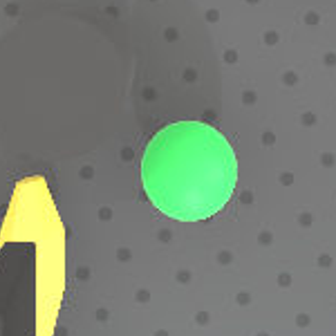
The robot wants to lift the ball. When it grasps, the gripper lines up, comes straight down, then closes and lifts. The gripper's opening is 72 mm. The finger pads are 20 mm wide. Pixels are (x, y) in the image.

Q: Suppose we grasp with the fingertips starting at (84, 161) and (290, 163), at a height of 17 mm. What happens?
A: It's held firmly, and lifts cleanly.
